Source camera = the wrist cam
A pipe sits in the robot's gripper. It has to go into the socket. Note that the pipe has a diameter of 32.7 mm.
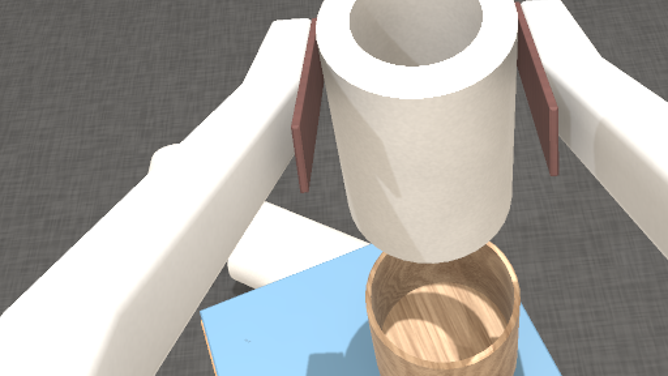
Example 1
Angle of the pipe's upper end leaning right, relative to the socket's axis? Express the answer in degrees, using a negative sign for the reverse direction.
0
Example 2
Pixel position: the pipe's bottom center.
(429, 189)
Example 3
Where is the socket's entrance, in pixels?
(442, 292)
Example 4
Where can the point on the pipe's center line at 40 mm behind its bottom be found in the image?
(418, 55)
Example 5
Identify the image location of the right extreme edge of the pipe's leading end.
(511, 184)
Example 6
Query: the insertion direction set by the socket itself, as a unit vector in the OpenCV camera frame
[0.10, 0.69, 0.71]
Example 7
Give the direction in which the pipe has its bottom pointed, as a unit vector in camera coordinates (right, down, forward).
[0.10, 0.69, 0.71]
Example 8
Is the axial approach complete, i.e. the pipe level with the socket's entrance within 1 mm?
no
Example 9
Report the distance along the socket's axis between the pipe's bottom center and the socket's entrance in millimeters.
43 mm
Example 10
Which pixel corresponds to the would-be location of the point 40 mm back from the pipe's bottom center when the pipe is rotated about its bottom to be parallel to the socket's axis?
(418, 55)
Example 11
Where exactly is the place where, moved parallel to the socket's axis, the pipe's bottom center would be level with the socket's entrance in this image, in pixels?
(437, 293)
